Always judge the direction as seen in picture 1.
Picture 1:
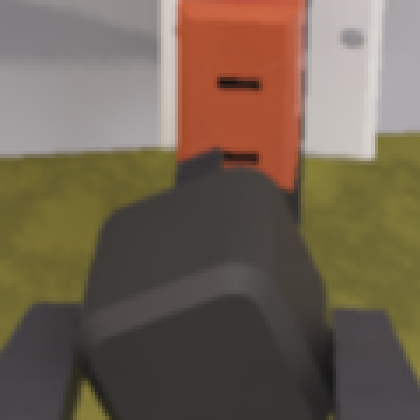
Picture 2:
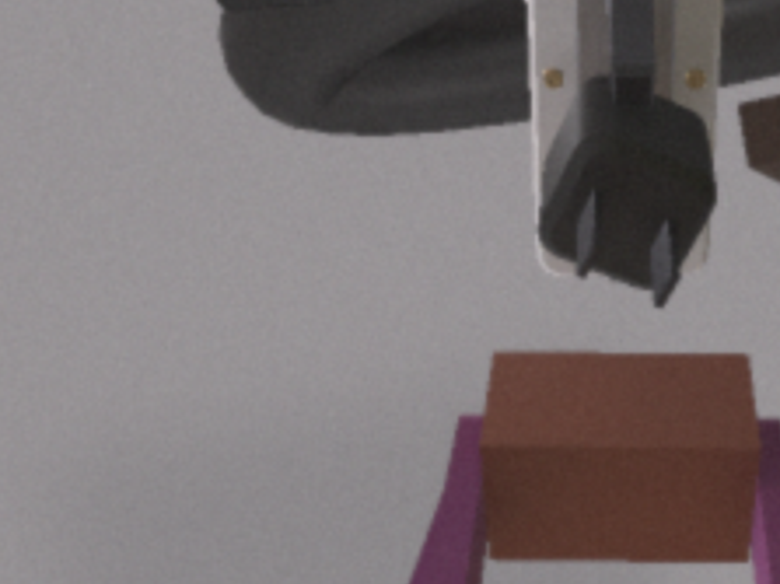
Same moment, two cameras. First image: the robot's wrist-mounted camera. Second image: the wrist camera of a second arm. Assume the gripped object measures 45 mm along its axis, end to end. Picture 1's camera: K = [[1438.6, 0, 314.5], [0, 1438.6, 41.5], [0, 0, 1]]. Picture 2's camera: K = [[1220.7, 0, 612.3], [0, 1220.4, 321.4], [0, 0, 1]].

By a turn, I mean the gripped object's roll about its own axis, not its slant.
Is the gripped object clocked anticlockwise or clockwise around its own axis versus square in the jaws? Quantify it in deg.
anticlockwise, 24°
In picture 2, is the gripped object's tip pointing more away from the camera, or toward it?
toward
